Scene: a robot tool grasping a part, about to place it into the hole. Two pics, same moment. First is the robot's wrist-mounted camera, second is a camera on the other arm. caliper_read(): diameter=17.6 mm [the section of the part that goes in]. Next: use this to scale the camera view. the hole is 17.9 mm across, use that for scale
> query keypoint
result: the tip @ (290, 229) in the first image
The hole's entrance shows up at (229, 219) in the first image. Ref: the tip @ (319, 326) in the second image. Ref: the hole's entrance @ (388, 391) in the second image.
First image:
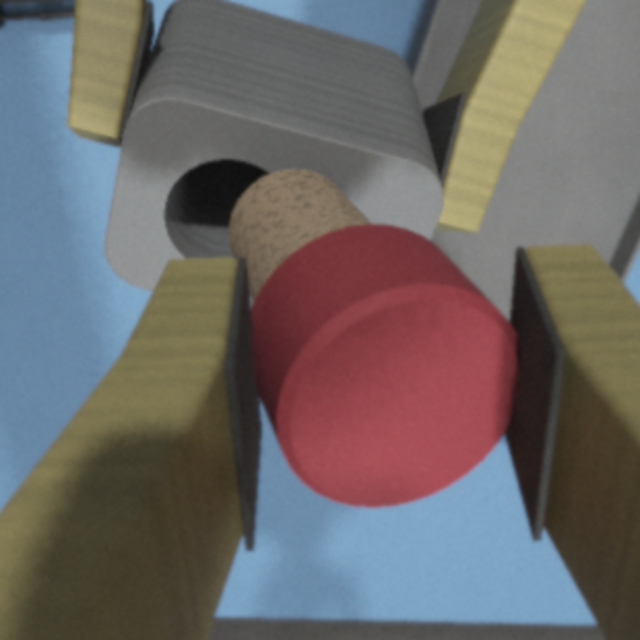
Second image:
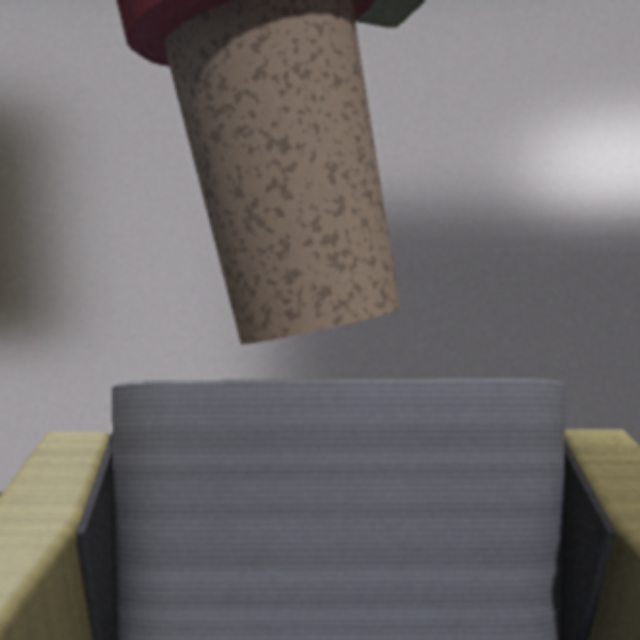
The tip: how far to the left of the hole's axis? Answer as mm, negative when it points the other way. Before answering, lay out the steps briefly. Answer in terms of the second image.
Tip at (319, 326), hole at (388, 391)
Gap along the axis ≈ 6.2 mm
Pushed straight in, it lands at (320, 388)
Its miss has a component of 68.8 px to the left
Scale that way ≈ 9.62 px/mm
Offset = 68.8 / 9.62 = 7.2 mm
Final answer: 7.2
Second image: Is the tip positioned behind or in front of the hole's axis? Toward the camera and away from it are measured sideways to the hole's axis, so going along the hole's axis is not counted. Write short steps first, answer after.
The second image: tip at (319, 326), hole at (388, 391)
The first image: tip at (290, 229), hole at (229, 219)
Let g be the gap along the axis, d the offset away from the second image's camera, and s the offset to the right in the second image
s ≈ -7.2 mm
In the second image it looks 6.6 mm out along the axis: 1.0 g - 0.08 d = 6.6
In the first image it looks 0.3 mm out along the axis: 0.48 g + 0.86 d - 0.18 s = 0.3
Solving: g = 6.2 mm, d = -4.6 mm
Final answer: in front
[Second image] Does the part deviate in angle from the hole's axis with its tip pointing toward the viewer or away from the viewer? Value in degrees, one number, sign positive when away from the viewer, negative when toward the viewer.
11
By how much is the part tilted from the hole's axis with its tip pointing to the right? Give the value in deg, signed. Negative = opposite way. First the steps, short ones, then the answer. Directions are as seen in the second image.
Tip at (319, 326)
20 mm back along its center line: (276, 117)
If it were straight, that would be at (319, 122)
The difference has a component of 40.3 px to the left
At about 10.23 px/mm, that's 40.3 / 10.23 = 3.9 mm
Its tail end leans asin(3.9 / 20) = 11° that way, so its tip points to the right
Final answer: 11
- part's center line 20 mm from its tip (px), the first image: (334, 296)
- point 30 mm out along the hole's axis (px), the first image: (216, 349)
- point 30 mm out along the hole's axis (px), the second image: (389, 100)
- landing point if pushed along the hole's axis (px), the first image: (290, 207)
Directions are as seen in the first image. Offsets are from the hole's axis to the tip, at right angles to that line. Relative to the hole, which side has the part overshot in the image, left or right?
Right
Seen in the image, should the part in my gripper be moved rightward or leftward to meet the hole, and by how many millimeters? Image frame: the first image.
Leftward, 8.2 mm
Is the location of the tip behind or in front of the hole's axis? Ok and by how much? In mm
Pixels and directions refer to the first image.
in front, 2.6 mm
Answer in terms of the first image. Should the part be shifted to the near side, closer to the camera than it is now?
No
